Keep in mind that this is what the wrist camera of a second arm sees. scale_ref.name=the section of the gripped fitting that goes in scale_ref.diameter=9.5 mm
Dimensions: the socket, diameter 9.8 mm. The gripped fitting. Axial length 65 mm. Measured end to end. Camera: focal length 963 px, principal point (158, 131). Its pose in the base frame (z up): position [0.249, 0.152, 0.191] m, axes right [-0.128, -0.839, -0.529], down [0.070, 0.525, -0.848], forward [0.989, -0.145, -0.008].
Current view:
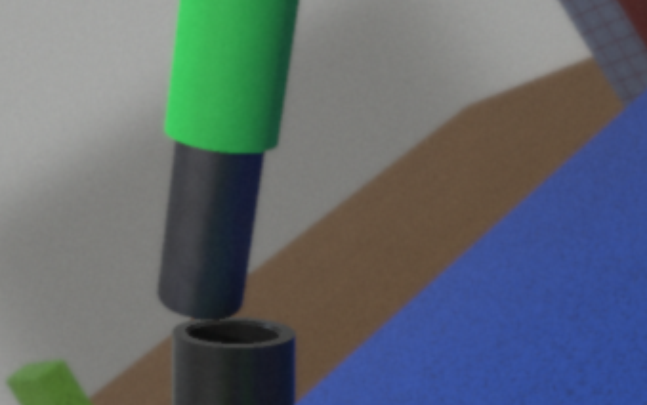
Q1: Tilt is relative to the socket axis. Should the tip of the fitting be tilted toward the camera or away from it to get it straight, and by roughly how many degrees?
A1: Toward the camera, 12°
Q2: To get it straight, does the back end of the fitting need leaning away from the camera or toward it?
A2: Away from the camera
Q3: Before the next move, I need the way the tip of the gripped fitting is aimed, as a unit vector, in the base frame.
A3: [0.34, 0.56, -0.76]
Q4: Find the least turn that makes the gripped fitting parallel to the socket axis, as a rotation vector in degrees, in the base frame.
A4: [-5, 12, 6]
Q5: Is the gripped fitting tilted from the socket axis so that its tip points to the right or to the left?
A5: Left
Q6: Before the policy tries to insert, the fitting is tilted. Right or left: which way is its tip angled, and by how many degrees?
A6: Left, 7 degrees
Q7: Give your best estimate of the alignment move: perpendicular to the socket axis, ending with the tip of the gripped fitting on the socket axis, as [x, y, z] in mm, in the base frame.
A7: [0.1, -3.3, -2.0]
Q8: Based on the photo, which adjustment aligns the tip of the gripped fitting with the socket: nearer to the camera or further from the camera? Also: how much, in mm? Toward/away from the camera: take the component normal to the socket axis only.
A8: Further, 0.8 mm
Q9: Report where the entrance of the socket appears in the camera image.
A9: (233, 331)
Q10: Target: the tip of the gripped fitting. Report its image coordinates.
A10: (199, 300)
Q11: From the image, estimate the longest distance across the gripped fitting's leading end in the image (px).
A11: 83 px
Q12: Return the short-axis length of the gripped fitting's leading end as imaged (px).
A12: 35 px
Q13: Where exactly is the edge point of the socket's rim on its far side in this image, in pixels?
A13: (232, 320)
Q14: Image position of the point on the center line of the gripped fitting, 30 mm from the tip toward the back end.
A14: (235, 28)
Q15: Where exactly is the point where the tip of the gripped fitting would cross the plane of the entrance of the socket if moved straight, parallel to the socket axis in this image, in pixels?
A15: (199, 332)
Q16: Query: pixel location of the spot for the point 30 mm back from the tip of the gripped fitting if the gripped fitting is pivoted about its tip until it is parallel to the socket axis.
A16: (200, 24)
